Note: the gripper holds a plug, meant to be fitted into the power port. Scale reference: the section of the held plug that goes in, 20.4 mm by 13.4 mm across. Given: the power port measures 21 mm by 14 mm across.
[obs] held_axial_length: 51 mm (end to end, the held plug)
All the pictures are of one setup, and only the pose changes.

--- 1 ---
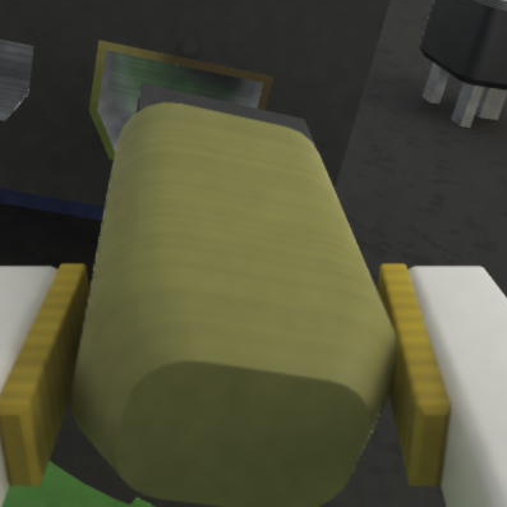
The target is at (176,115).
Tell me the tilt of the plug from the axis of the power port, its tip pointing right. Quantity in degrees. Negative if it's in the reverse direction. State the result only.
-3.4
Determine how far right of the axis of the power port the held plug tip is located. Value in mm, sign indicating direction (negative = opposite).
5
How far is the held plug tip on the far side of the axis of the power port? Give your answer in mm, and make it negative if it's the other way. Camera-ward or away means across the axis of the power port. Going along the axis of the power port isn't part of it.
1
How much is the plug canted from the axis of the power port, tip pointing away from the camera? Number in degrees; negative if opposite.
0.0
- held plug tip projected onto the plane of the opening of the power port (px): (213,123)

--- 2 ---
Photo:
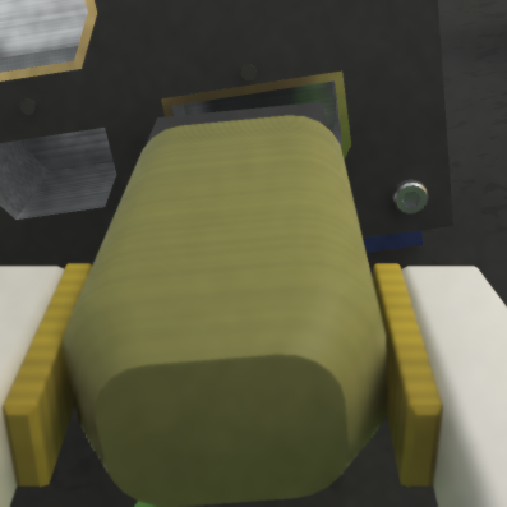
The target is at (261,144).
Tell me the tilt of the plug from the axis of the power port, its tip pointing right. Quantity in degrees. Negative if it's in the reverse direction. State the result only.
0.0
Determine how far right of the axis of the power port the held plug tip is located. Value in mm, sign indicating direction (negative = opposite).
-2
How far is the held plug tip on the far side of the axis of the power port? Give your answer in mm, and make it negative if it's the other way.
1
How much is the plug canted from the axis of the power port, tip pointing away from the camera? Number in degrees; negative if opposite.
0.0
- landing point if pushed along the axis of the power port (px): (246,149)

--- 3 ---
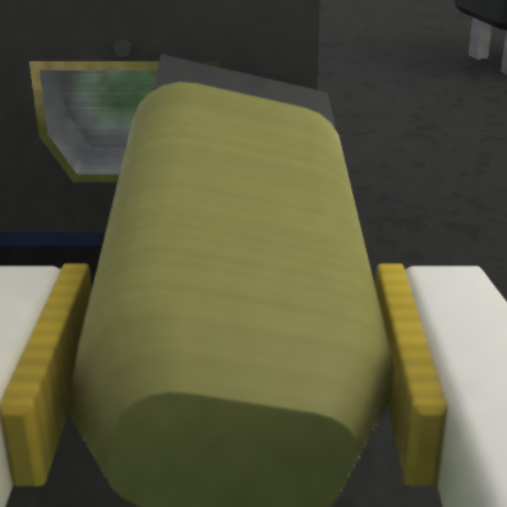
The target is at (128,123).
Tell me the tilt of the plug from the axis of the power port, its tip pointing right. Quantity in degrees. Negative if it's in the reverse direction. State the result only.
-4.2
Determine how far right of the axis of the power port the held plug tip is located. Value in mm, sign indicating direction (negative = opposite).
12
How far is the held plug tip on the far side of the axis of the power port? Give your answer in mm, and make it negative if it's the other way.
-6
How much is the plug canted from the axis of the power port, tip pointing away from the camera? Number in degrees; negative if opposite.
-6.6
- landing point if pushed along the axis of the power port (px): (233,113)

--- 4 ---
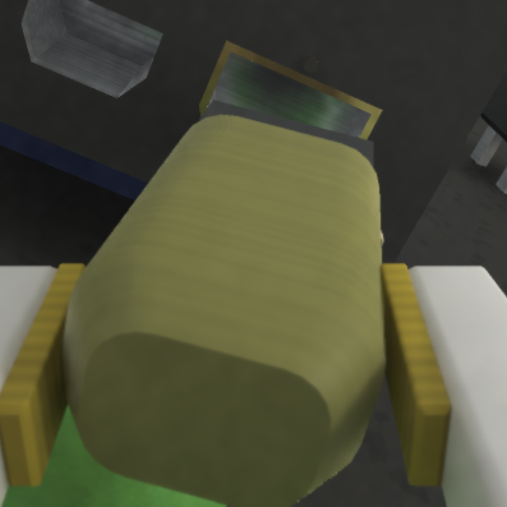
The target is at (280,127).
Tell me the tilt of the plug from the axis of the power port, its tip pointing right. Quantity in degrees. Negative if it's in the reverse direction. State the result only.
4.4
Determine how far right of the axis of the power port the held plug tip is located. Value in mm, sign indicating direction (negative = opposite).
0
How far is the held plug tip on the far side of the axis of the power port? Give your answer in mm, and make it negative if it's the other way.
2
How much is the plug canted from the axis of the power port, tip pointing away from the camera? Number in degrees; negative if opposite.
1.9
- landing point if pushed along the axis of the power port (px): (283,139)

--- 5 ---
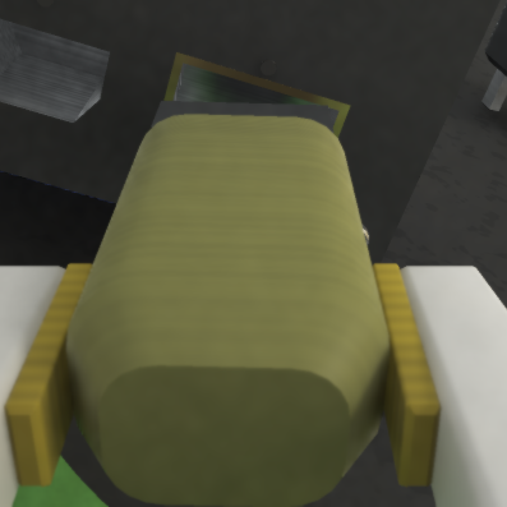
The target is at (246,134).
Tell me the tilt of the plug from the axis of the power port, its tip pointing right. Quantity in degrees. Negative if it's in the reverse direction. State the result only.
-1.8
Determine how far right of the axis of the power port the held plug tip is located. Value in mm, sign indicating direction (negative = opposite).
0
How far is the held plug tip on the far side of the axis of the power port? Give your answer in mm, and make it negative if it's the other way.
0
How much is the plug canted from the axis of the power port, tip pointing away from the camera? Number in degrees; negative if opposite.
3.2
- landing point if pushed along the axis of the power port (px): (246,135)

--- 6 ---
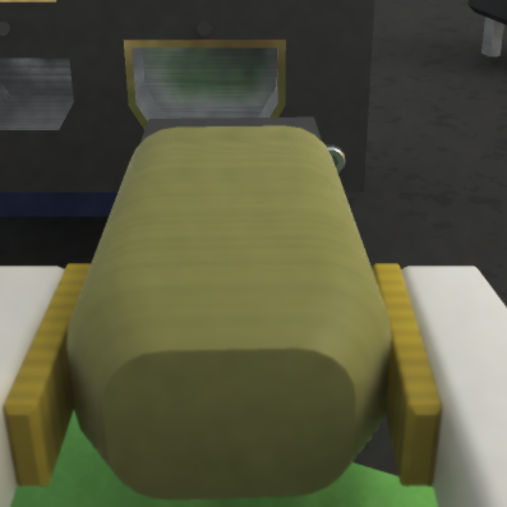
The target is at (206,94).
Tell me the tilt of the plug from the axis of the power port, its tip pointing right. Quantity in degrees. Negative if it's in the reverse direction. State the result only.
-1.6
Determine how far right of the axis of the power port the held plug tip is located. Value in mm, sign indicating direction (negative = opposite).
5
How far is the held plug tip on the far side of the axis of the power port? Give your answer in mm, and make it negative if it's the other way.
3
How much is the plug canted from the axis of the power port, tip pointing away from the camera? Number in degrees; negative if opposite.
2.9
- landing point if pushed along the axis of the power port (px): (237,119)

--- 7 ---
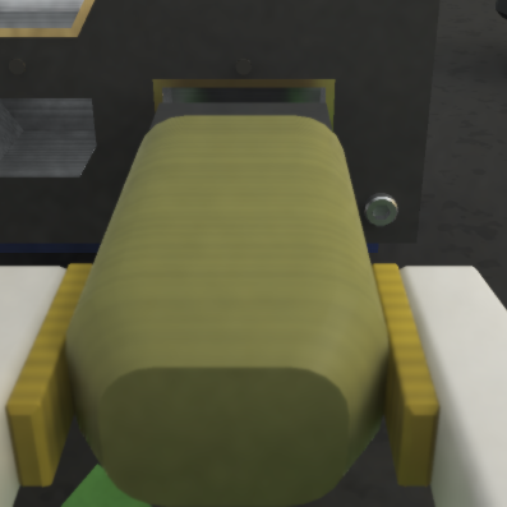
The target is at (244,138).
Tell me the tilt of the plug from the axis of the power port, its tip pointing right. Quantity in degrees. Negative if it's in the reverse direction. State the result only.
0.0
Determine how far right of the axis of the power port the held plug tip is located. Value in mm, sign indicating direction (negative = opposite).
0
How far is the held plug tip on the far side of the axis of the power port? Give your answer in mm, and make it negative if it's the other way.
0
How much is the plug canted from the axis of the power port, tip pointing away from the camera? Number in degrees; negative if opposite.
0.0
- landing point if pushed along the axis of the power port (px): (244,138)

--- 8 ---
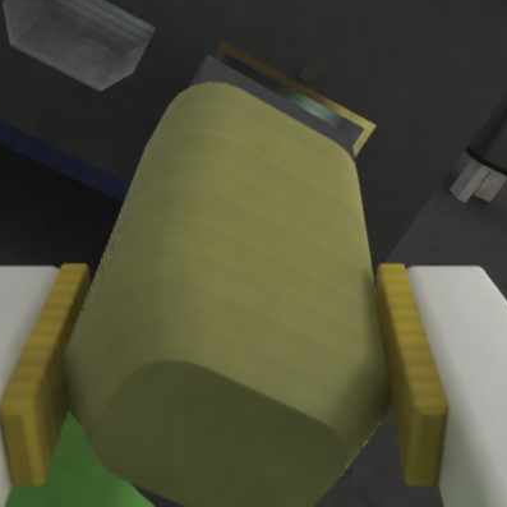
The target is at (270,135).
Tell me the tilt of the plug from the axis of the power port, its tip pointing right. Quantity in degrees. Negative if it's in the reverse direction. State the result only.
1.8
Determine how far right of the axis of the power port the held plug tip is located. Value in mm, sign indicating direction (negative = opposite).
-2
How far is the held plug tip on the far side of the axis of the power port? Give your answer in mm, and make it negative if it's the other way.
-2
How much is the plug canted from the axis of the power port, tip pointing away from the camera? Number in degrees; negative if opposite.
-3.4
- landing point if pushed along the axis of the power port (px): (254,120)
